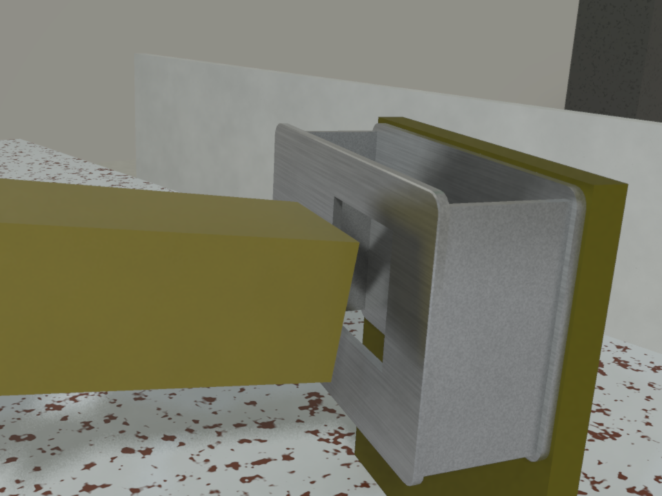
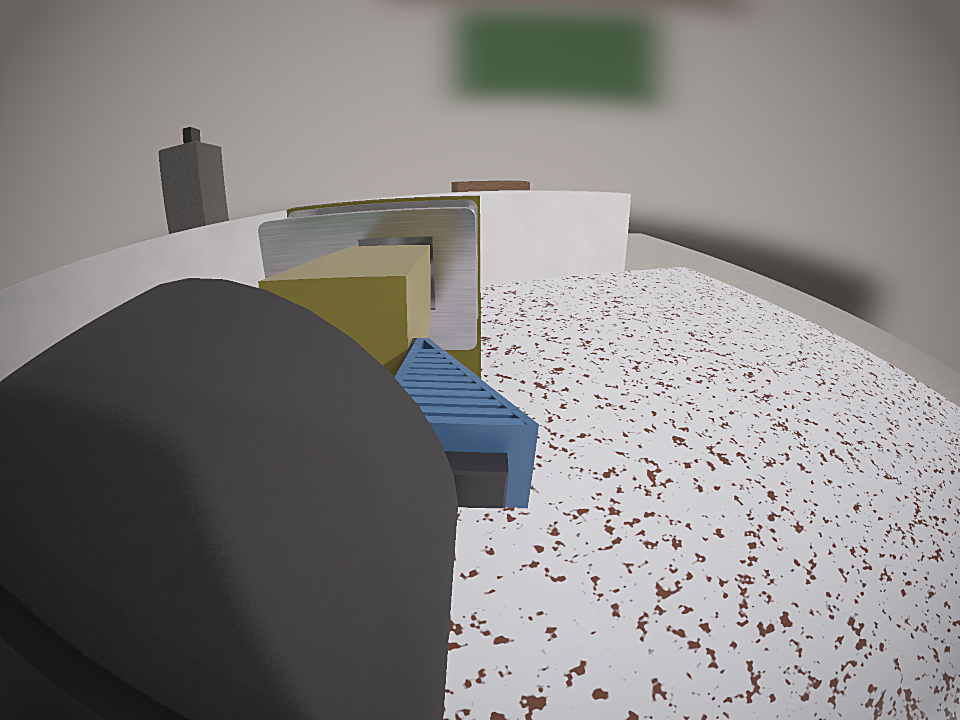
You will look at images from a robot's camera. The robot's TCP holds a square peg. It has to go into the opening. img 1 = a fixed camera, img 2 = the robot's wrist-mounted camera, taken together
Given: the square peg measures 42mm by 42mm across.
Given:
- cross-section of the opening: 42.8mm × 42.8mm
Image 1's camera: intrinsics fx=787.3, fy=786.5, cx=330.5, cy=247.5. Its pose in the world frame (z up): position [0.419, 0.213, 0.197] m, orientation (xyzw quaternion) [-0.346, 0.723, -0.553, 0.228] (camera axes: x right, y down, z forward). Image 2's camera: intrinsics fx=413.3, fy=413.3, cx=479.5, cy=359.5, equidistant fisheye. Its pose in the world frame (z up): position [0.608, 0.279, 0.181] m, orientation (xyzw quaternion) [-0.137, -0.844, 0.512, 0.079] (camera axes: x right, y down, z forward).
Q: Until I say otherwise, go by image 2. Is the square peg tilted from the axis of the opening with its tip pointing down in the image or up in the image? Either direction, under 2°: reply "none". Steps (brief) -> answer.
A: Tip at (390, 284)
50 mm back along its center line: (373, 305)
If it were straight, that would be at (366, 320)
The difference has a component of 14.6 px up in the image
At about 2.25 px/mm, that's 14.6 / 2.25 = 6.5 mm
Its rear end leans asin(6.5 / 50) = 7° that way, so its tip points down in the image
So: Down
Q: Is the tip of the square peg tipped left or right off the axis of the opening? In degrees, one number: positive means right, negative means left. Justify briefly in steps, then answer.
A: Tip at (390, 284)
50 mm back along its center line: (373, 305)
If it were straight, that would be at (366, 320)
The difference has a component of 8.4 px right
At about 2.28 px/mm, that's 8.4 / 2.28 = 3.7 mm
Its rear end leans asin(3.7 / 50) = 4° that way, so its tip points left
So: -4
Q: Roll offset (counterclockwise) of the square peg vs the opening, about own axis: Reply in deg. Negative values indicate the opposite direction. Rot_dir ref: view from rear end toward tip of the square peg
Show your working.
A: Across its tip, its midline runs from (352, 285) to (430, 284)
Matched to the opening, that would run from (352, 286) to (430, 283)
So it's rolled about 2° clockwise
So: -2
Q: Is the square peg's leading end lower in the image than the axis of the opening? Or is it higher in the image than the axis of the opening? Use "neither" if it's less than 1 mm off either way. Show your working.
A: Tip at (390, 284), opening at (396, 274)
Gap along the axis ≈ 14.2 mm
Pushed straight in, it lands at (396, 277)
Its miss has a component of 2.3 px down in the image
Scale that way ≈ 1.71 px/mm
Offset = 2.3 / 1.71 = 1.3 mm
So: Lower
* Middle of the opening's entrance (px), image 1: (356, 279)
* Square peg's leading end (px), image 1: (313, 287)
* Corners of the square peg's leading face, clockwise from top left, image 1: (297, 201), (359, 242), (331, 382), (275, 324)
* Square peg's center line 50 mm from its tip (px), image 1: (149, 283)
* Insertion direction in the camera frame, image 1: [0.92, -0.06, 0.38]
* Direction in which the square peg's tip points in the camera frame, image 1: [0.88, 0.04, 0.47]
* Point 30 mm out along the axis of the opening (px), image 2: (384, 291)
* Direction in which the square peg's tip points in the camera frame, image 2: [-0.06, -0.34, 0.94]
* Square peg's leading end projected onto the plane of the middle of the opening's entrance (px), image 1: (356, 283)
